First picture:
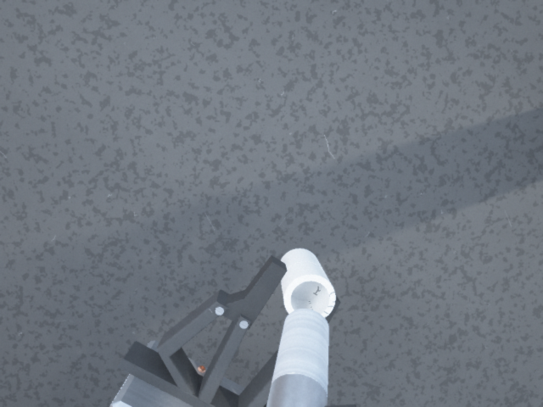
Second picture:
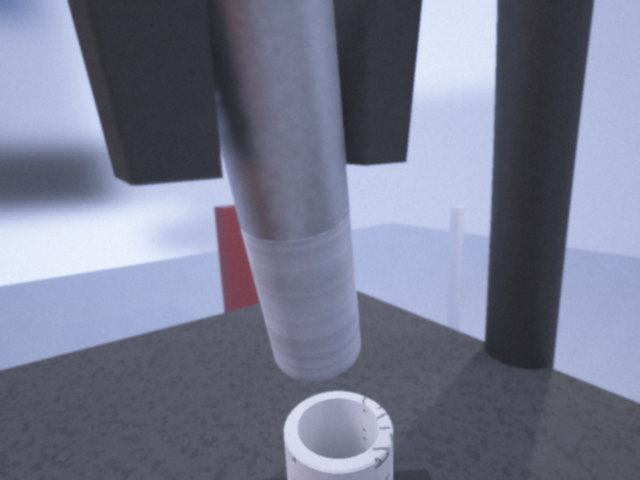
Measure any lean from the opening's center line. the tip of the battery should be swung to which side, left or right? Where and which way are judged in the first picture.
left
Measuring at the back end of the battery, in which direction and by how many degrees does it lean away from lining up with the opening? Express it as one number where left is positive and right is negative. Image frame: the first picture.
+15.6°
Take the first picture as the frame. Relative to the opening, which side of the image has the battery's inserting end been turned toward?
Right
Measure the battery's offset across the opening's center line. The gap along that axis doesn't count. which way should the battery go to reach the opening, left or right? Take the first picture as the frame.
right
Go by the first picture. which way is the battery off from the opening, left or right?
left
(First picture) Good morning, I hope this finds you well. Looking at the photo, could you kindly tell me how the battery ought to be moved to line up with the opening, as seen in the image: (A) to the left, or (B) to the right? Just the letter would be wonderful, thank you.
B
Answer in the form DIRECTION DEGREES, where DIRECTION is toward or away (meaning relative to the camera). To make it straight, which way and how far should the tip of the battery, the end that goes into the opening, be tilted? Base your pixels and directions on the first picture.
away 7.3
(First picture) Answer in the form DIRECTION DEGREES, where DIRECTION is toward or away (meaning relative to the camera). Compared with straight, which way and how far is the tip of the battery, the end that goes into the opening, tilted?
toward 7.3
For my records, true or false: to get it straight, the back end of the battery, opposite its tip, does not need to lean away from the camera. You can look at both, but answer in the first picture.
True
